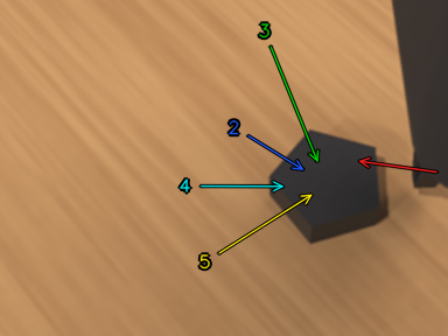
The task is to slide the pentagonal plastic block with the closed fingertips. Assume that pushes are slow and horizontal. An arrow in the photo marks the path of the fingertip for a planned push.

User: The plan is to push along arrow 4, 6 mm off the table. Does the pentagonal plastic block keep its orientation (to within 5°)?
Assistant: Yes.
